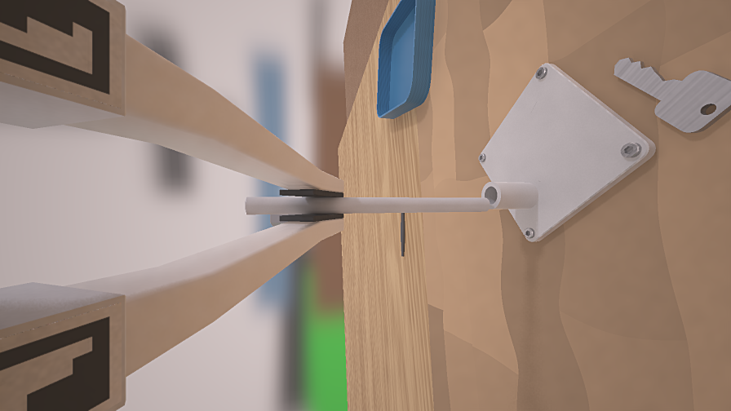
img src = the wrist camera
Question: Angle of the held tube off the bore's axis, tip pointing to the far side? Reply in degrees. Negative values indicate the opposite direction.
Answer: 1
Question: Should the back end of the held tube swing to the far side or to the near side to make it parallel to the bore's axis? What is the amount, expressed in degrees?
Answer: 1° to the far side
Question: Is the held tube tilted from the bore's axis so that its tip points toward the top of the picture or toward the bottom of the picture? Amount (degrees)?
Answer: 0°
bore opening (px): [490, 195]
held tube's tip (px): [485, 204]
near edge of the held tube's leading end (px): [490, 204]
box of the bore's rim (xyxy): [484, 186, 497, 204]
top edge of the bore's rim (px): [490, 186]
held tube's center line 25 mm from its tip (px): [449, 204]
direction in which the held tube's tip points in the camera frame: [0.96, 0.00, 0.27]
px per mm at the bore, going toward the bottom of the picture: 1.6
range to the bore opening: 18.3 cm
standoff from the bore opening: 4.3 mm
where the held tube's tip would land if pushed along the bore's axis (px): [490, 204]
